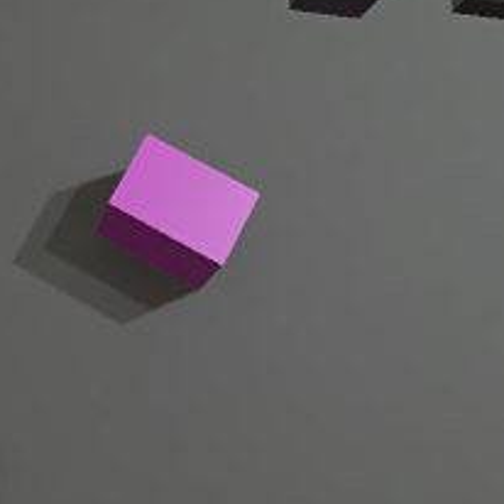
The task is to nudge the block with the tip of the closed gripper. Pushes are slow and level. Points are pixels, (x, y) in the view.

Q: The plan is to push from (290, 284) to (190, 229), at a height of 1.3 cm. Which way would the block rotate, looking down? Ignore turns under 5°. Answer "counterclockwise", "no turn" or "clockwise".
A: no turn
